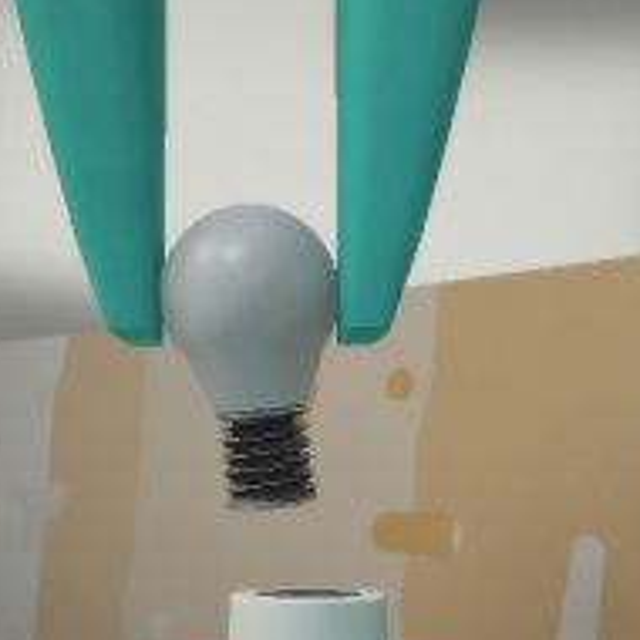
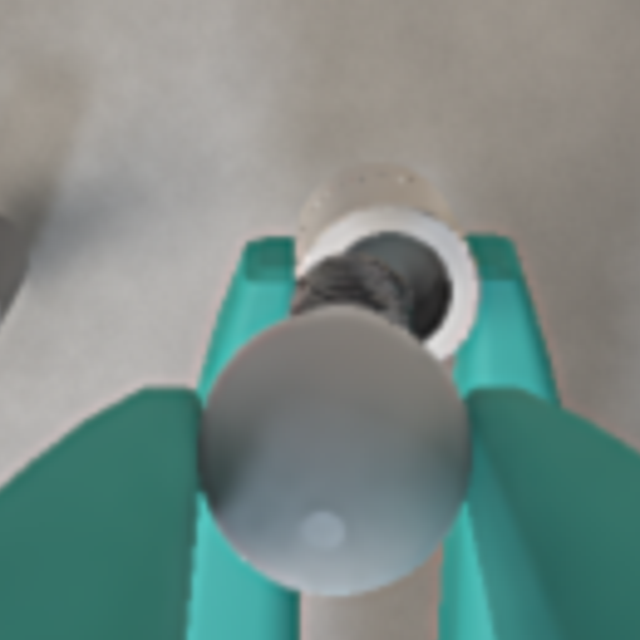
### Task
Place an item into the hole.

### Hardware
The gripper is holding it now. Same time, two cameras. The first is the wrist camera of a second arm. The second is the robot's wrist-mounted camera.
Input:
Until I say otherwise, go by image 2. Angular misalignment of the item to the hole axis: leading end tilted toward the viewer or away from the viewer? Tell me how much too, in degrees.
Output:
toward, 7.1 degrees
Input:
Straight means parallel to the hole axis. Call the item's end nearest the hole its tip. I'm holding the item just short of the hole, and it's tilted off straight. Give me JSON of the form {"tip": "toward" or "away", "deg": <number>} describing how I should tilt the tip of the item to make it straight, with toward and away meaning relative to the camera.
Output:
{"tip": "away", "deg": 7.1}
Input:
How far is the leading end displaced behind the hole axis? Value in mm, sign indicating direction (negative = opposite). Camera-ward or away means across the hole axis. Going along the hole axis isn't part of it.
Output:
-3.6
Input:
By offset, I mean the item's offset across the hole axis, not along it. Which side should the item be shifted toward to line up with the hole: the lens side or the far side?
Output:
the far side
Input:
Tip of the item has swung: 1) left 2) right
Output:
2
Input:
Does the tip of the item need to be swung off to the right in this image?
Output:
No.
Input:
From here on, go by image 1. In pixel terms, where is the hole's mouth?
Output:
[308, 593]
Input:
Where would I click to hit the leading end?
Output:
[272, 503]
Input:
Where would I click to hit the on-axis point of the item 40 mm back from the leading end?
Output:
[241, 224]
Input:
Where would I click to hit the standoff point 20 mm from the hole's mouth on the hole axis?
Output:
[307, 453]
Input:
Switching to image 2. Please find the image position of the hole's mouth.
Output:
[389, 293]
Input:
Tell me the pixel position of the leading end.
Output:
[352, 305]
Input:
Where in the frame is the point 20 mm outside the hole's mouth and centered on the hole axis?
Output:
[402, 349]
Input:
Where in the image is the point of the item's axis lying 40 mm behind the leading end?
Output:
[326, 512]
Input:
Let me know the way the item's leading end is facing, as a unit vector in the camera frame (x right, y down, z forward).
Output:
[0.09, -0.31, 0.95]
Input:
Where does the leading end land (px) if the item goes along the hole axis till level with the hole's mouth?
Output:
[346, 272]
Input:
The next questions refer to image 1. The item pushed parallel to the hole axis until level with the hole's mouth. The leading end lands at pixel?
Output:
[272, 592]
